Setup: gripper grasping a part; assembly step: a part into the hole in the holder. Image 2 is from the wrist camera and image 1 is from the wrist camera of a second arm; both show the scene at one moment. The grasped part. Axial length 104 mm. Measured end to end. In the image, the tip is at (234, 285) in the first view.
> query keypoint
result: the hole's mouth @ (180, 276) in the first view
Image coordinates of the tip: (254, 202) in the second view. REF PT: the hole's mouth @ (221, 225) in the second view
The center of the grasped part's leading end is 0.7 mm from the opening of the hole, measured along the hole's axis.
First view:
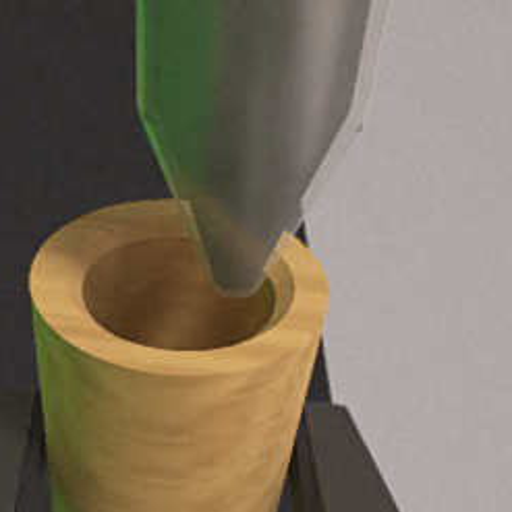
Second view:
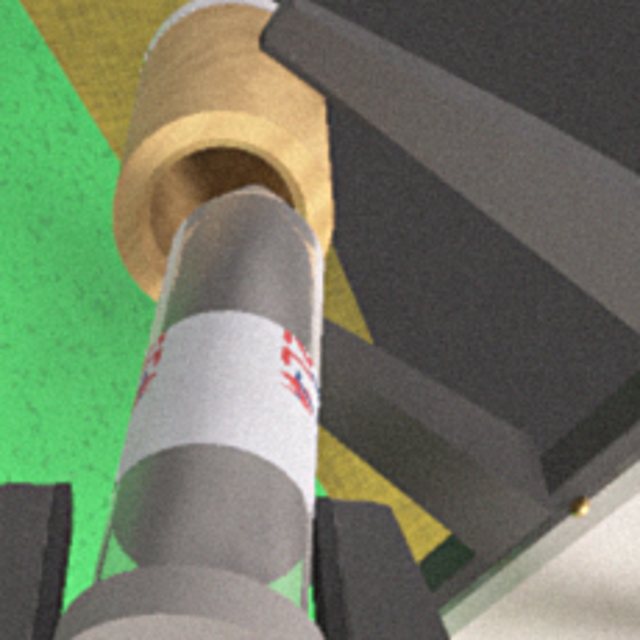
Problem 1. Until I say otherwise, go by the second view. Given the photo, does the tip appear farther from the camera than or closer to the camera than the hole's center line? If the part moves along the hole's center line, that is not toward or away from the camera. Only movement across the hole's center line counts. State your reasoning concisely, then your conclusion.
The second view: tip at (254, 202), hole at (221, 225)
The first view: tip at (234, 285), hole at (180, 276)
Let g be the gap along the axis, d the offset away from the second view's camera, and s the offset to the right in the second view
s ≈ 5.3 mm
In the second view it looks -3.7 mm out along the axis: 0.46 g + 0.89 d - 0.03 s = -3.7
In the first view it looks -0.5 mm out along the axis: 0.83 g - 0.31 d - 0.47 s = -0.5
Solving: g = 0.8 mm, d = -4.4 mm
=> closer
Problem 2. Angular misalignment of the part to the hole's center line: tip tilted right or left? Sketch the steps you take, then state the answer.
Tip at (254, 202)
50 mm back along its center line: (229, 382)
If it were straight, that would be at (249, 383)
The difference has a component of 19.9 px left
At about 7.62 px/mm, that's 19.9 / 7.62 = 2.6 mm
Its back end leans asin(2.6 / 50) = 3° that way, so its tip points right
=> right
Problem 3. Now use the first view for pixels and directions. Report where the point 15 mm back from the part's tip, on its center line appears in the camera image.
(246, 162)
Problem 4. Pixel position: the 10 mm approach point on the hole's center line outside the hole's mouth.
(185, 201)
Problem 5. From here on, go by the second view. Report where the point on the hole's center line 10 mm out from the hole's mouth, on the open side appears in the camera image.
(219, 255)
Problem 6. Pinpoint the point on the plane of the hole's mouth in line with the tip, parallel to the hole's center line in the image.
(255, 200)
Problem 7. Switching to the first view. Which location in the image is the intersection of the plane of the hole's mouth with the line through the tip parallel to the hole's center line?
(233, 290)
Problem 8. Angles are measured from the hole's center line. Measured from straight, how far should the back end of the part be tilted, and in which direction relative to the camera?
2°, toward the camera
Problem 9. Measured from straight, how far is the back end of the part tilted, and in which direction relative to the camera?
2°, away from the camera
